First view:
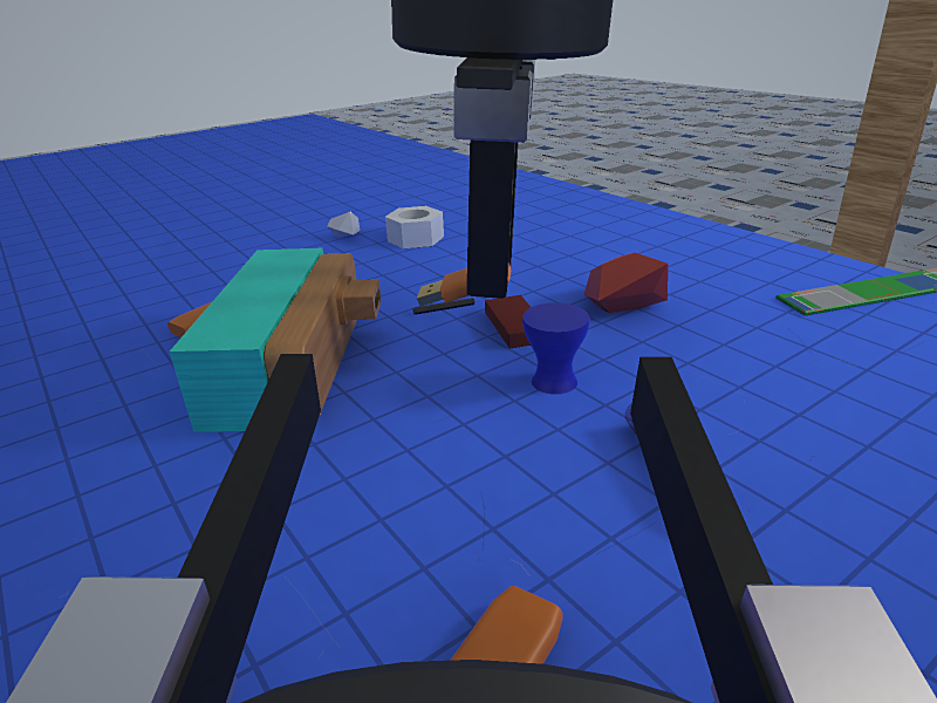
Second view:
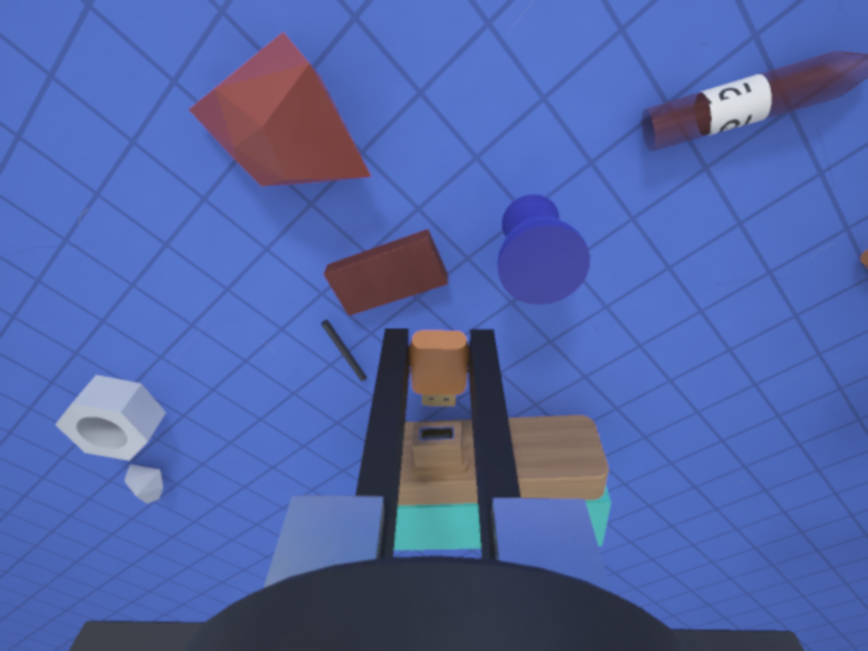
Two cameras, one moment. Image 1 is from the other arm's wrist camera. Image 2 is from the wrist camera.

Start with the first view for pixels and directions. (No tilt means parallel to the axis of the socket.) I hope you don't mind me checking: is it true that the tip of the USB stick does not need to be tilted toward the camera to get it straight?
No
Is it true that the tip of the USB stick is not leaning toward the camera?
Yes
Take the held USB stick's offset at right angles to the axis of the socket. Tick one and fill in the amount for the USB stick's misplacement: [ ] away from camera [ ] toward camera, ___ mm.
Toward camera, 3.1 mm
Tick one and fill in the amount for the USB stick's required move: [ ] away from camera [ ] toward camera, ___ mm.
Away from camera, 3.1 mm
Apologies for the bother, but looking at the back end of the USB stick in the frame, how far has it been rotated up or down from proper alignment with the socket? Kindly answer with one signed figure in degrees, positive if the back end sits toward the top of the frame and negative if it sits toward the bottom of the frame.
+15°
